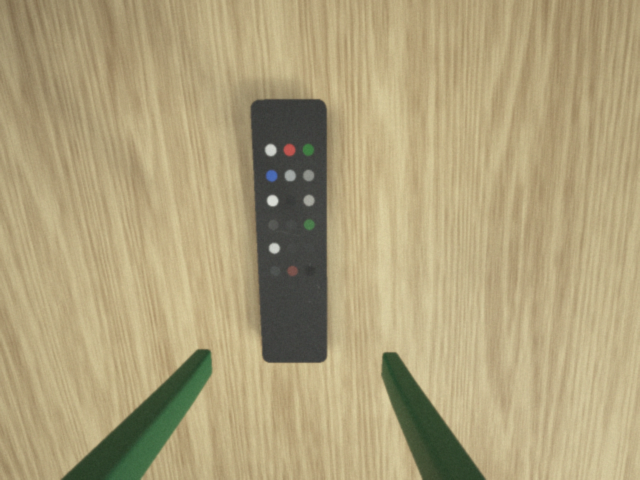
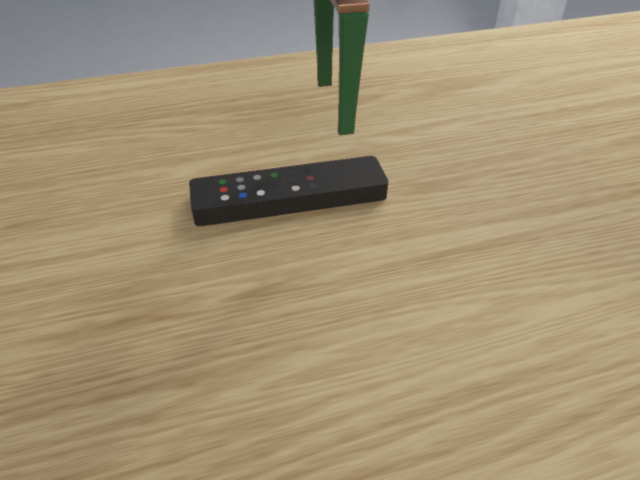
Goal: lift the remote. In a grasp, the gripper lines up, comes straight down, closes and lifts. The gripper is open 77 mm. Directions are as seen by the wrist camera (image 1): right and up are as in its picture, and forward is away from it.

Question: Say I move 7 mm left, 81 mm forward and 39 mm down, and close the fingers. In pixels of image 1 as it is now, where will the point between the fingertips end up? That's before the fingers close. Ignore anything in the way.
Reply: (296, 363)

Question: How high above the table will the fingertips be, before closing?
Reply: 12 mm

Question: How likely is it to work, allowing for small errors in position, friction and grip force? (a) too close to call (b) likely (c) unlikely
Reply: c
